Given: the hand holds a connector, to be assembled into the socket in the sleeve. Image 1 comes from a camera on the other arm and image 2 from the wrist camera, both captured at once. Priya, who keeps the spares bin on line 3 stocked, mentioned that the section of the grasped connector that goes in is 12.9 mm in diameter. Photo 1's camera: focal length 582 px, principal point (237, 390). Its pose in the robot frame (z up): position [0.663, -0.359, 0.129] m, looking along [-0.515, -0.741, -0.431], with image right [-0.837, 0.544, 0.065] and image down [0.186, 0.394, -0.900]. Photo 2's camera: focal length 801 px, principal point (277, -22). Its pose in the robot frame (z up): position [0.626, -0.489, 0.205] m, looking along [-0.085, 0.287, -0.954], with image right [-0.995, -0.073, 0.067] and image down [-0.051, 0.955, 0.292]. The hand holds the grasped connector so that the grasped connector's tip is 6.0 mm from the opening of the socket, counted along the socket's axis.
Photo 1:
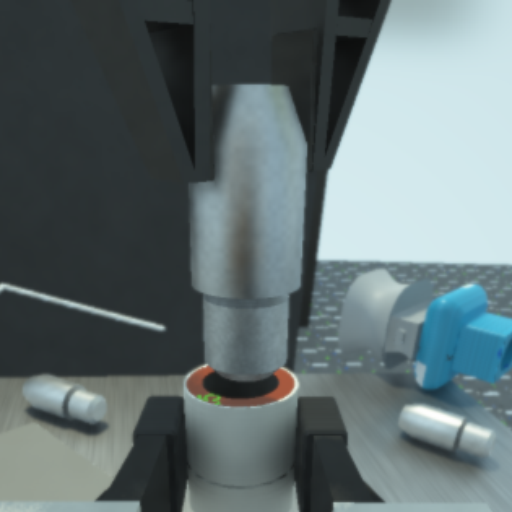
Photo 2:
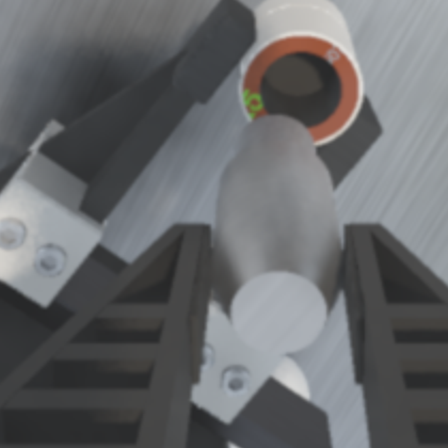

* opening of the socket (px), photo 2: (300, 90)

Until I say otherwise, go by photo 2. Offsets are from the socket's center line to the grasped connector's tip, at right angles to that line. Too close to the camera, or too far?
Too far.

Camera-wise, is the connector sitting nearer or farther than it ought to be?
farther
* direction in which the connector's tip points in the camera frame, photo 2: [-0.02, -0.25, 0.97]
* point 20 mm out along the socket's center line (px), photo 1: (240, 269)
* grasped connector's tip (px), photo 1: (245, 369)
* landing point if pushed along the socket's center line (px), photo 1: (245, 403)
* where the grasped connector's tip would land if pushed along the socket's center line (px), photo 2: (274, 130)
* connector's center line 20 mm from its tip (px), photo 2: (276, 215)
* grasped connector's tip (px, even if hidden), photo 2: (274, 147)
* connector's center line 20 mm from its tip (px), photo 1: (246, 242)

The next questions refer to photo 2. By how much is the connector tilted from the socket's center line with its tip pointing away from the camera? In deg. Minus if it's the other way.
0

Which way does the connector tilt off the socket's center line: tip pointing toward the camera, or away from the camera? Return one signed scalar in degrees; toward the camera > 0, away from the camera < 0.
0
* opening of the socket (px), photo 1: (240, 382)
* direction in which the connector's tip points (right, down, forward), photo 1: [0.00, 0.90, 0.43]
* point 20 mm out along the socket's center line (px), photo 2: (305, 146)

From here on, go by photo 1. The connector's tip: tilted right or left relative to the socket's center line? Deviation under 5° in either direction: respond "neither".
neither
